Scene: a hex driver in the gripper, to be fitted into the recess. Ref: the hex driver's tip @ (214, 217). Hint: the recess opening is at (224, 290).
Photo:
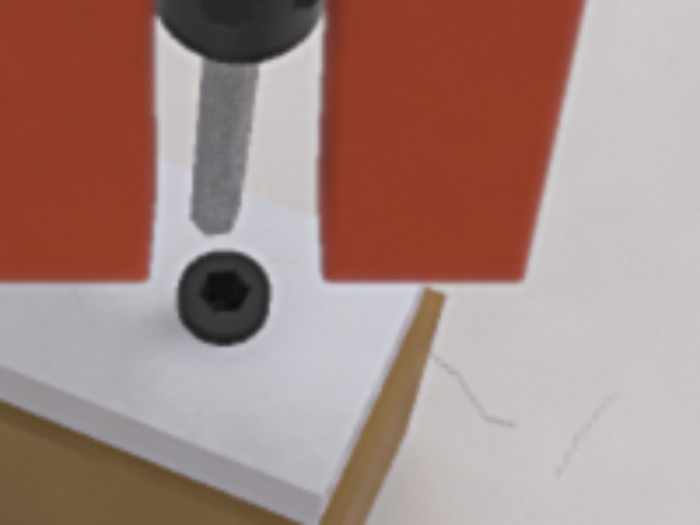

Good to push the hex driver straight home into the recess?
No. Twist the hex driver 4° clockwise, as seen from its top. Shift the hex driver 1.9 mm right and 1.6 mm to the far side. Then slide it straight in.
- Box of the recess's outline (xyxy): [200, 270, 248, 311]
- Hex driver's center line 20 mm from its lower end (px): (224, 119)
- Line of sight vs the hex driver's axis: 31°
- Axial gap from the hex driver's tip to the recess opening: 20.2 mm
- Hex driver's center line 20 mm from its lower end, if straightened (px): (220, 118)
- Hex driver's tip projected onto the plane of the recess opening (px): (209, 301)
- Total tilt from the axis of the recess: 2°
